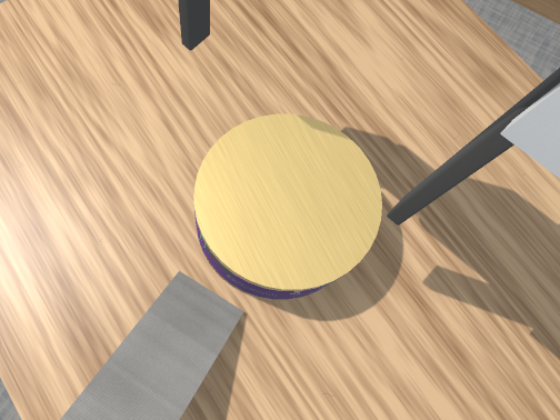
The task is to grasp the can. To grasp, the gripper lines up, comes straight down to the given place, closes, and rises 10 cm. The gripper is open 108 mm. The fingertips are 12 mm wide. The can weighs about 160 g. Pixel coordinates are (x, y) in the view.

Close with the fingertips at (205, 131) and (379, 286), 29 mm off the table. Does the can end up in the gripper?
Yes
